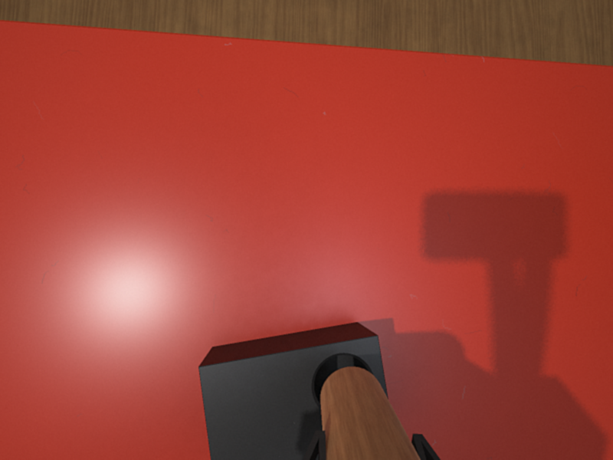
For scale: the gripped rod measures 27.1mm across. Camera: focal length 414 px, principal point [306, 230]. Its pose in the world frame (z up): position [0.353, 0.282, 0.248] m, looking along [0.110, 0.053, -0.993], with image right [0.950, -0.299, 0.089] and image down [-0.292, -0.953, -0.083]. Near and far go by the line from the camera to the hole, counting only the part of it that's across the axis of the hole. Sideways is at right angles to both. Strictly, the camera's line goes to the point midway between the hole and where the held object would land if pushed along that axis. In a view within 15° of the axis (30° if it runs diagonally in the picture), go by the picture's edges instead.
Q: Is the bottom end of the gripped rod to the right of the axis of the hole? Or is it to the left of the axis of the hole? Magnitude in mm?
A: right, 0.2 mm
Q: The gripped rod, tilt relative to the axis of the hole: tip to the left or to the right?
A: right
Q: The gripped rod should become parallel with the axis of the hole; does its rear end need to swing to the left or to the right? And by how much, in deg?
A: right, 5.6°
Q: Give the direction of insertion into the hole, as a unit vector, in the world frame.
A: [0.00, 0.00, -1.00]
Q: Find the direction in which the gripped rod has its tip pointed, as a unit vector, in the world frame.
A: [0.10, 0.00, -0.99]
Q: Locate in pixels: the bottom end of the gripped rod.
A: [352, 398]
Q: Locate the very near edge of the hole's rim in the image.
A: [328, 360]
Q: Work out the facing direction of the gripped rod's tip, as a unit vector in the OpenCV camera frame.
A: [0.01, 0.06, 1.00]
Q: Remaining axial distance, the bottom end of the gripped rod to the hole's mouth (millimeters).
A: 19.4 mm
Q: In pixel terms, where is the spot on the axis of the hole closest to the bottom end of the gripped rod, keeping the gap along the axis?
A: [351, 398]
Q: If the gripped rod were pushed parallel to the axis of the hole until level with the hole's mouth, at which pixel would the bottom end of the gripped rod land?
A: [343, 385]
